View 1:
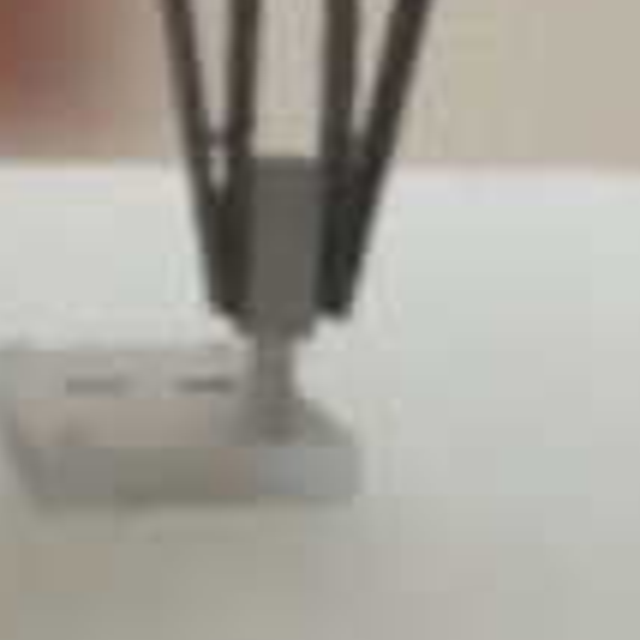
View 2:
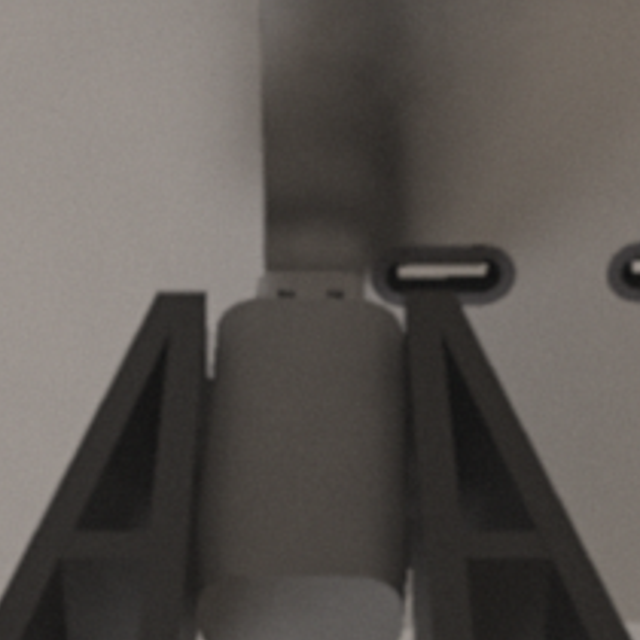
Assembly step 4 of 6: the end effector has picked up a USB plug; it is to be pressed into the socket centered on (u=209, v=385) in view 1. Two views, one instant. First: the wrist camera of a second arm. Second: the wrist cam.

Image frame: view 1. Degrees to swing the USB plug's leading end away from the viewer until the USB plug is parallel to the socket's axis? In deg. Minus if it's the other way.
5
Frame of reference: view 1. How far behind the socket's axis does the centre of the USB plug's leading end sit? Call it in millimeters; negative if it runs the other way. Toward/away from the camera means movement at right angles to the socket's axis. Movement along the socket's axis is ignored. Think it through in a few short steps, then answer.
View 1: leading end at (270, 381), socket at (209, 385)
View 2: leading end at (311, 283), socket at (443, 276)
Let g be the gap along the axis, d the offset away from view 1's camera, and s the offset to the right in view 1
s ≈ 9.9 mm
In view 1 it looks 0.9 mm out along the axis: 0.98 g + 0.2 d = 0.9
In view 2 it looks -1.4 mm out along the axis: 0.51 g + 0.78 d - 0.36 s = -1.4
Solving: g = 0.4 mm, d = 2.5 mm
=> 2.5
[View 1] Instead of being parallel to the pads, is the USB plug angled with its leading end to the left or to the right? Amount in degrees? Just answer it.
left, 1°
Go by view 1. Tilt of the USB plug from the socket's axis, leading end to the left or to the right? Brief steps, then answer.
Leading end at (270, 381)
30 mm back along its center line: (284, 194)
If it were straight, that would be at (276, 195)
The difference has a component of 7.6 px to the right
At about 6.21 px/mm, that's 7.6 / 6.21 = 1.2 mm
Its back end leans asin(1.2 / 30) = 2° that way, so its leading end points to the left
=> left
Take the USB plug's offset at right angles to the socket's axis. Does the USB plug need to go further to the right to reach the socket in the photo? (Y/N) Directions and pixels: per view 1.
N
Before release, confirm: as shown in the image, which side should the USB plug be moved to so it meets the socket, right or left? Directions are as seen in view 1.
Left
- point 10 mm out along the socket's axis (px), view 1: (211, 323)
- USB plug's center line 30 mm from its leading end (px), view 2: (302, 548)
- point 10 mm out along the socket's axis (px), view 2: (456, 344)
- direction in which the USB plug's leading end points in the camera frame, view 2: [0.02, -0.55, 0.84]
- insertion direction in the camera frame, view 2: [-0.04, -0.48, 0.88]
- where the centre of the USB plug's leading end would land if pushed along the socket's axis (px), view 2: (311, 280)
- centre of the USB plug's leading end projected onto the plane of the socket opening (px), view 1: (270, 383)
